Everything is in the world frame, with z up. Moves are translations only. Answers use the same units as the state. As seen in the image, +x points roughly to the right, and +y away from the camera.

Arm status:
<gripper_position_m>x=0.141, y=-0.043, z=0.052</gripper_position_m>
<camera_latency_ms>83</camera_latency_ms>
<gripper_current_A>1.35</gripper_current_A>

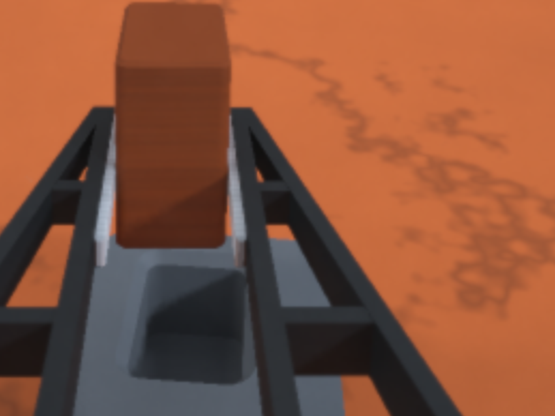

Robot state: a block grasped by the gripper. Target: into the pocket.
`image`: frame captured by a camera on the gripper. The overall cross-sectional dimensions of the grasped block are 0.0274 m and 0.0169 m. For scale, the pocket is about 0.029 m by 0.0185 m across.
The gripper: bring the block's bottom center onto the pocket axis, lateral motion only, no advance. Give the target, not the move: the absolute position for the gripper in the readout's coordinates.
x=0.145, y=-0.042, z=0.052
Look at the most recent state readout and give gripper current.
1.35 A
